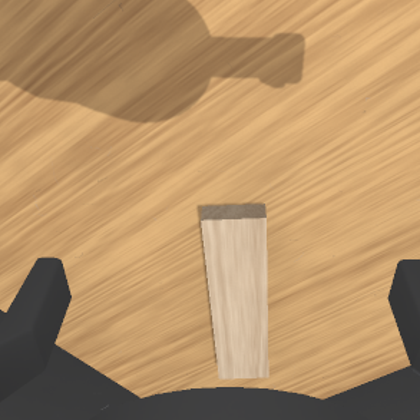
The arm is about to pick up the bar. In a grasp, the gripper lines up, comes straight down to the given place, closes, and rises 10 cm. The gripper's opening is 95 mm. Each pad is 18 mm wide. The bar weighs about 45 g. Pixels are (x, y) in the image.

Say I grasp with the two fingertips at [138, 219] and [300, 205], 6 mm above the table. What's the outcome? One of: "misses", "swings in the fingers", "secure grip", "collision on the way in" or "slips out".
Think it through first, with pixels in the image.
Way in: clear.
The fingers overlap it by 6 mm from their tips.
Width at the pads: 37 mm
Once gripped, the pads press on it head-on.
Weight: about 45 g
Center of mass: [239, 302], 76 mm horizontally from the middle of where it's gripped
The pads can hold that.
Answer: secure grip
